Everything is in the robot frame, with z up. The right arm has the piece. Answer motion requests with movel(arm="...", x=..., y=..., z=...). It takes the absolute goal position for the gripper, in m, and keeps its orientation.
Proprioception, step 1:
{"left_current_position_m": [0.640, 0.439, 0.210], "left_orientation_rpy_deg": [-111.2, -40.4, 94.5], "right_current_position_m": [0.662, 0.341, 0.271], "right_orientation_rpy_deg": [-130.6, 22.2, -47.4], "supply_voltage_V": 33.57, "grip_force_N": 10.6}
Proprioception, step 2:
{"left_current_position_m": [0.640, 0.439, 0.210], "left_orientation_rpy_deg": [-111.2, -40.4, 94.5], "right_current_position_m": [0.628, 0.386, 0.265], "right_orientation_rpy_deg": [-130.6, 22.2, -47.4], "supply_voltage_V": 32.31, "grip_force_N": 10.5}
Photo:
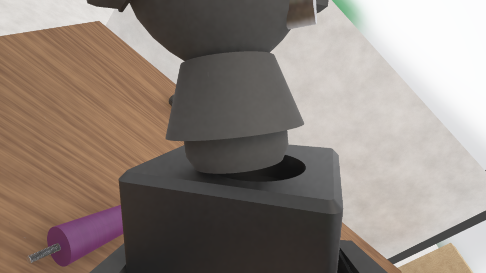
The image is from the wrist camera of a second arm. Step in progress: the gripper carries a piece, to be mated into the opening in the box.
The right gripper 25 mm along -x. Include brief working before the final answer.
Now at [0.628, 0.386, 0.265]
Move by [-0.025, 0.000, 0.000]
x: 0.628 - 0.025 = 0.603
y: 0.386 + 0.000 = 0.386
z: 0.265 + 0.000 = 0.265
Answer: movel(arm="right", x=0.603, y=0.386, z=0.265)

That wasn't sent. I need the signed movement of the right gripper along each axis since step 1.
[-0.034, 0.045, -0.006]

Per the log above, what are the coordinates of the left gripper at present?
[0.640, 0.439, 0.210]
